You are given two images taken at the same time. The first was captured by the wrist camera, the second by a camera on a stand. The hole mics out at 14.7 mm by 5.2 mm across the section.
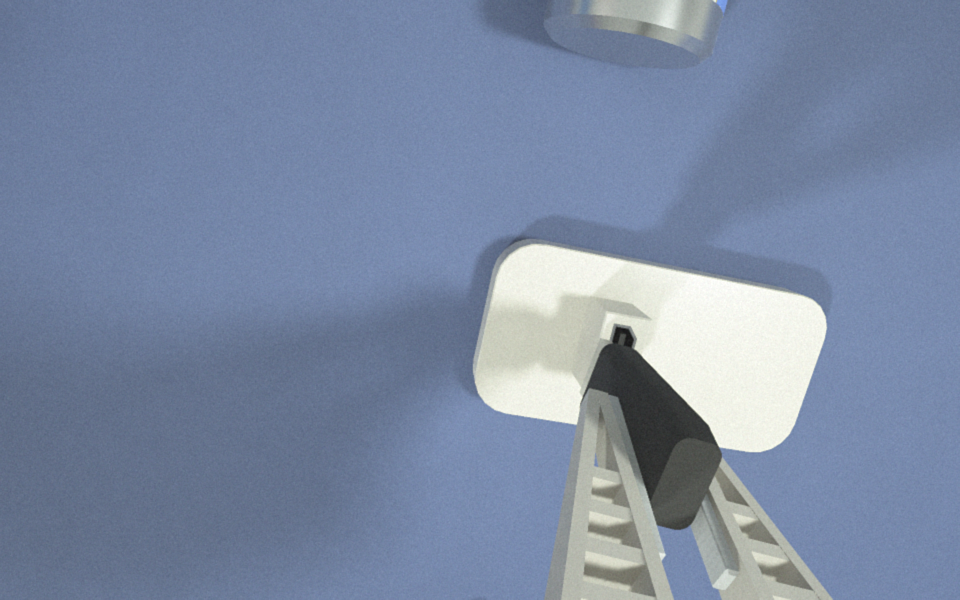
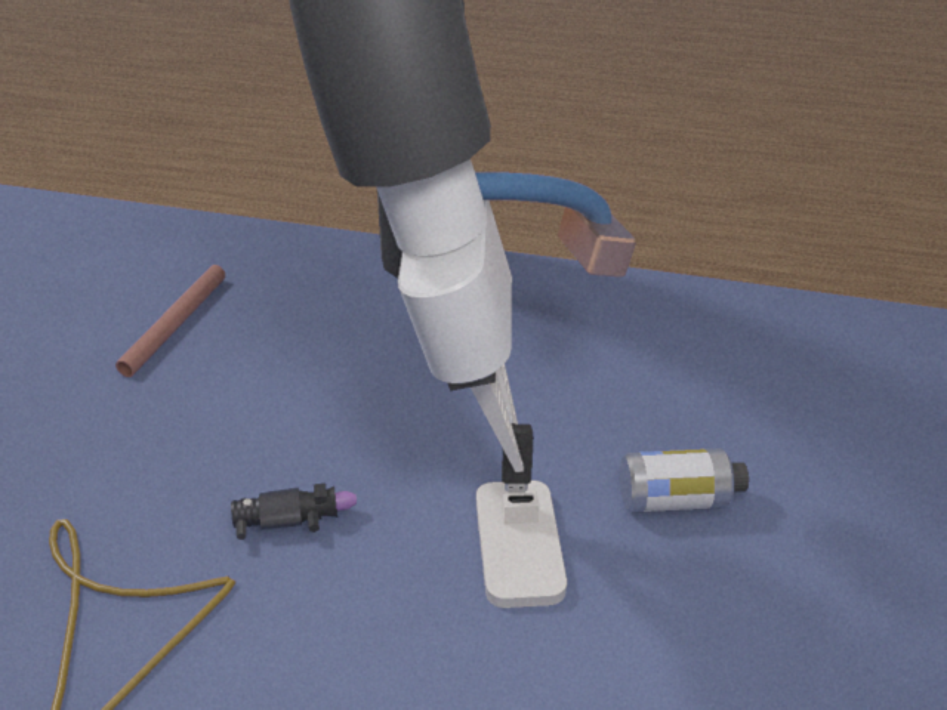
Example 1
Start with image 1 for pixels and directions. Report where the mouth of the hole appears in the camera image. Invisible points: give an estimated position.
(618, 357)
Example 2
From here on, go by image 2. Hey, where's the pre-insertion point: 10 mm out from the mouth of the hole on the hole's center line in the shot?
(521, 487)
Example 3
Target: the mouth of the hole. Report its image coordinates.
(520, 499)
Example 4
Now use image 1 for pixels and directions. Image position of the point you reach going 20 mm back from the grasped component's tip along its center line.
(624, 403)
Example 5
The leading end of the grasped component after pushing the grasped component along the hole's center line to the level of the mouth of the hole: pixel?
(595, 363)
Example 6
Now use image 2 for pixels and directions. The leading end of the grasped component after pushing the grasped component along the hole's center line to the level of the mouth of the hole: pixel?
(515, 493)
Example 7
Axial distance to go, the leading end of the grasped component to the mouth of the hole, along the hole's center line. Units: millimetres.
2.8 mm
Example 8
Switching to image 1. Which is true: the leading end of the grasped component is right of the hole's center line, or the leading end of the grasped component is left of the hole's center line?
Left
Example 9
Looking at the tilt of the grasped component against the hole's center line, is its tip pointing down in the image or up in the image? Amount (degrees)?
0 degrees
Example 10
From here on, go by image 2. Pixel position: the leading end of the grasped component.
(516, 490)
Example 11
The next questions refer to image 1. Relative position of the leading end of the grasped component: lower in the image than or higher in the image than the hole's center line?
Lower
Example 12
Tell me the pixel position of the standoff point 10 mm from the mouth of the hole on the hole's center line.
(632, 372)
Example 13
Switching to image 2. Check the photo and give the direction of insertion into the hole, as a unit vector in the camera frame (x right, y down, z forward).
[-0.01, 0.79, 0.61]
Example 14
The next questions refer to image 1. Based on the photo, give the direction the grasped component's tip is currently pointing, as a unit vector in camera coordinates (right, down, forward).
[-0.08, -0.25, 0.96]
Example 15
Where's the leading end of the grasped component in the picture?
(598, 367)
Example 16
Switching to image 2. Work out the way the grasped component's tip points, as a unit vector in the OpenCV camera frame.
[0.00, 0.79, 0.61]
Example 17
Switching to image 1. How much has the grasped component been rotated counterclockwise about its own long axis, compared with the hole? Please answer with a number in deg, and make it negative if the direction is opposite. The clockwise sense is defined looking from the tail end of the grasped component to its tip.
-6
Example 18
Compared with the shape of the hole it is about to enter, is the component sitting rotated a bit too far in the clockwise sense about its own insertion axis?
Yes
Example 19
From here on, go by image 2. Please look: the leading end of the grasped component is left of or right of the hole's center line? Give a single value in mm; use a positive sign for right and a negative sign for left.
-3.2
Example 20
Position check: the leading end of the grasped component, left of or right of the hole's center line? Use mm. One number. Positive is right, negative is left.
-3.2
